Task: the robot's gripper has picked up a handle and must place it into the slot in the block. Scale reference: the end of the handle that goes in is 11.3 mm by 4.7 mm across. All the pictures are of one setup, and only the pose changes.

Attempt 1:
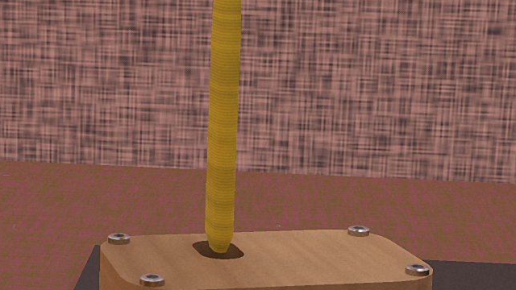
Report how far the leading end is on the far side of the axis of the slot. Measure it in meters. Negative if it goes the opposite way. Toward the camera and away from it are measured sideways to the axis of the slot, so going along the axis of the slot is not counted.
0.0000

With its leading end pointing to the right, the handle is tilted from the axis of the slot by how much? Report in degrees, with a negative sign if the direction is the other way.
0

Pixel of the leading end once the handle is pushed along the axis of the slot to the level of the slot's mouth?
(217, 249)

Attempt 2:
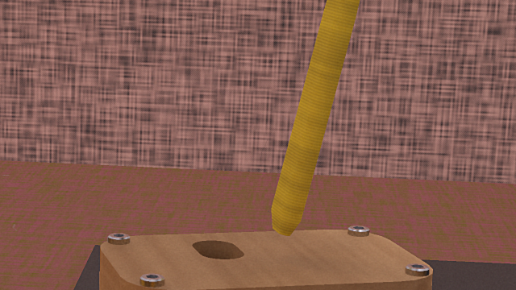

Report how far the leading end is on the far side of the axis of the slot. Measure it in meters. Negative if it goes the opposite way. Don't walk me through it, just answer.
-0.0053

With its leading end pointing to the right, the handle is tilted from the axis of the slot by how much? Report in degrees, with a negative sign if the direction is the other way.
-12

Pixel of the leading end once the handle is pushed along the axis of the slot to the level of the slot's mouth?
(280, 258)

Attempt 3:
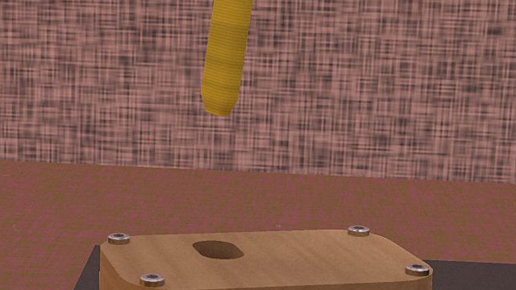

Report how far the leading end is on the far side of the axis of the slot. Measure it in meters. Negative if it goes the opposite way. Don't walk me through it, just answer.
-0.0024

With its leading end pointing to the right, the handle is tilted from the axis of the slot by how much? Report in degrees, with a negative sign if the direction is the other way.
-6

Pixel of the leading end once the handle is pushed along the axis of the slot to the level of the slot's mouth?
(211, 252)

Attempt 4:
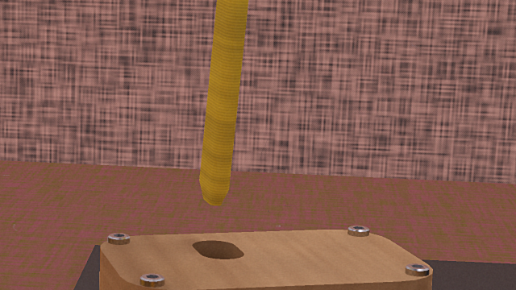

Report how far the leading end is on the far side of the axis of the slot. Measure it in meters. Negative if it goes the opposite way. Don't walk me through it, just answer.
0.0040

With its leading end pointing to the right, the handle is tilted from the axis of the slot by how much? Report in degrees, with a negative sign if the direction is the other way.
-4

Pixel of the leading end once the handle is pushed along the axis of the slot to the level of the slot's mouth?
(210, 245)

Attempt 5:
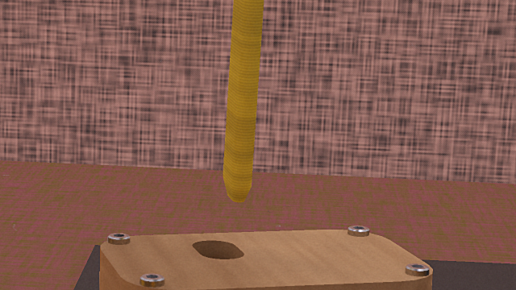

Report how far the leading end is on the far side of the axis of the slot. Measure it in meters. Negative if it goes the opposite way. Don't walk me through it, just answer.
0.0012

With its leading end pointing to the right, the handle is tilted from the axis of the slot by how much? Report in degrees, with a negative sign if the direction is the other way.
-1

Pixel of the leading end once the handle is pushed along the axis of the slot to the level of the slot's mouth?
(233, 248)

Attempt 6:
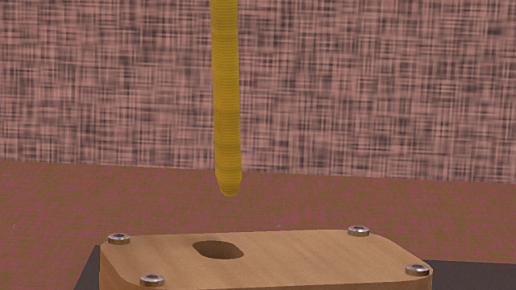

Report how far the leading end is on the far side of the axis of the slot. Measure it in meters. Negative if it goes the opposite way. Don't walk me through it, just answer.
0.0071

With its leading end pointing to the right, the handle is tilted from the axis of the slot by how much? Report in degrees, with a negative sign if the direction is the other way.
4

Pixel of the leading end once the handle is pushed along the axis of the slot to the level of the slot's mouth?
(226, 242)

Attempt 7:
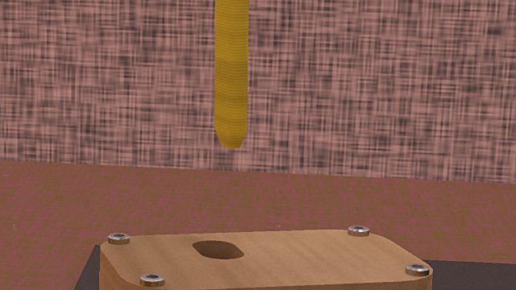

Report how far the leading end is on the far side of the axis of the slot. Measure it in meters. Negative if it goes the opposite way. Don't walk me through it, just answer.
0.0070

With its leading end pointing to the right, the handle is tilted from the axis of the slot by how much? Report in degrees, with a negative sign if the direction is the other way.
1

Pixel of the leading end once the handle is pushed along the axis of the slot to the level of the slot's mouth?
(226, 242)

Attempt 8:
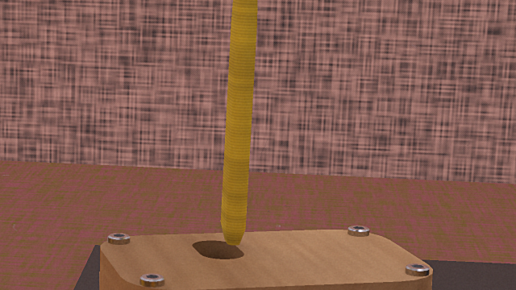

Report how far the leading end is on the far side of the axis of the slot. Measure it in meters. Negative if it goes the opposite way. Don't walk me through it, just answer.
0.0024

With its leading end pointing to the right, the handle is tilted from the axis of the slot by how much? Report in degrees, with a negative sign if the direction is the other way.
-1

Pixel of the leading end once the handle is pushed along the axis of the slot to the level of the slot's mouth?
(231, 247)
